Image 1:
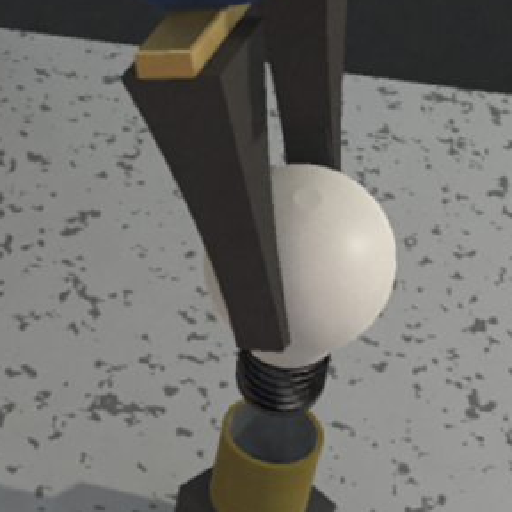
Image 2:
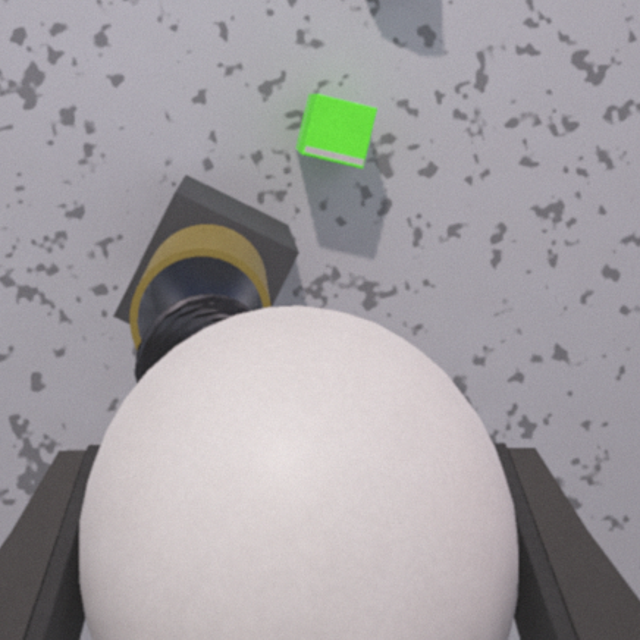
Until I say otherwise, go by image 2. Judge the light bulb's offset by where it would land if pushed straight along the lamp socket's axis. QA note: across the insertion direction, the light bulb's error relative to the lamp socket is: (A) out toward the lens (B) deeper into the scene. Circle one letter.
B
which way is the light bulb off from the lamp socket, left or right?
right
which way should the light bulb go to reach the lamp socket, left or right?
left
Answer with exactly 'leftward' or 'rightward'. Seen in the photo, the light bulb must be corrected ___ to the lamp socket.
leftward
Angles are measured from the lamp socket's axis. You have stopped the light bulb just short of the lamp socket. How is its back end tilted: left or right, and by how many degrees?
Right, 13°
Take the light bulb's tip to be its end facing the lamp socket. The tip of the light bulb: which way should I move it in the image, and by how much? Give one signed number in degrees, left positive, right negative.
-13°
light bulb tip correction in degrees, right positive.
13
